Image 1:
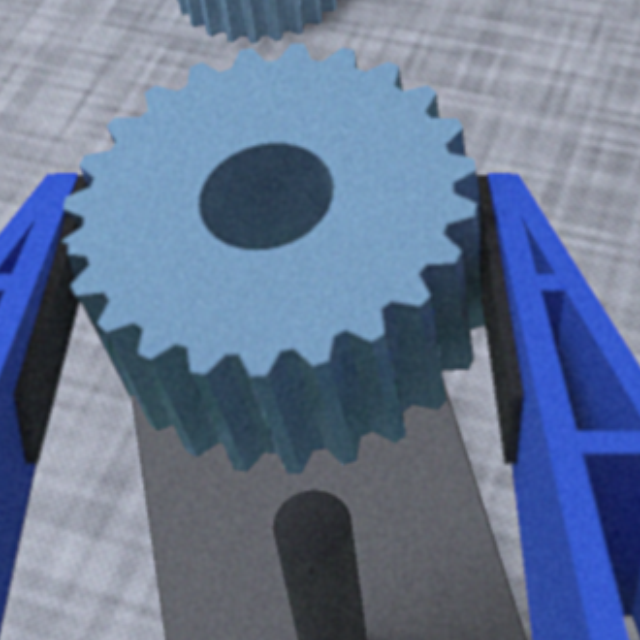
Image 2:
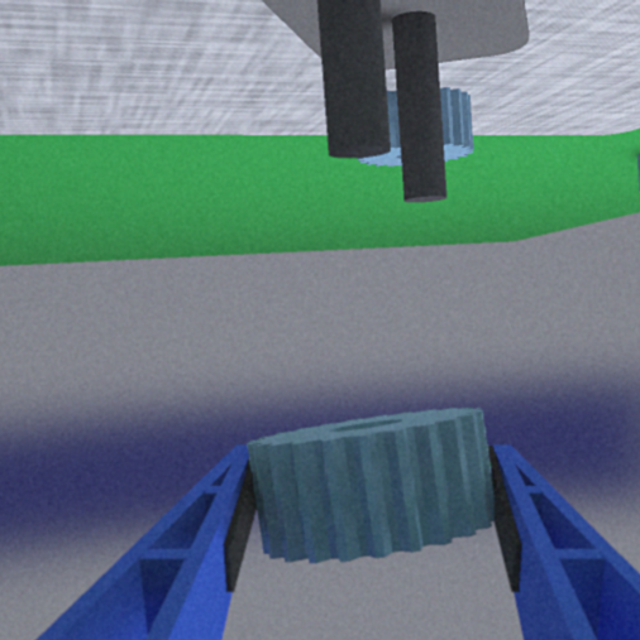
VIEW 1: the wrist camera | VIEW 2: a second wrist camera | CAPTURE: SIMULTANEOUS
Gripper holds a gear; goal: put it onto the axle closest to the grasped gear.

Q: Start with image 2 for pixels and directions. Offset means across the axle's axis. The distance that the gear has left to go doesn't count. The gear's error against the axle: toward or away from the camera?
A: Away
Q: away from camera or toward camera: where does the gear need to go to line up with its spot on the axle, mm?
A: toward camera, 1.8 mm
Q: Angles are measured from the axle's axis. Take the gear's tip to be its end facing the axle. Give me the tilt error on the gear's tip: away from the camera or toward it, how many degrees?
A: Away from the camera, 3°
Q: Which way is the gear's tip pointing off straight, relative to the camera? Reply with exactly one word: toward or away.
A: away
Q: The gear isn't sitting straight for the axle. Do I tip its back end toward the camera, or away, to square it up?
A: Away
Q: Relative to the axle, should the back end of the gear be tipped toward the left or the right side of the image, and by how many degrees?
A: Toward the left side, 4 degrees
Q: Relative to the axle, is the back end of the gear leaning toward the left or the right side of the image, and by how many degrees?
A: Toward the right side, 4 degrees
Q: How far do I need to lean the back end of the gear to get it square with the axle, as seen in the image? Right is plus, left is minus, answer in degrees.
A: -4°
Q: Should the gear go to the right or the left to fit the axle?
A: It should go to the right.
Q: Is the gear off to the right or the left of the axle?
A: It's off to the left.
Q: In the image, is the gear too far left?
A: Yes
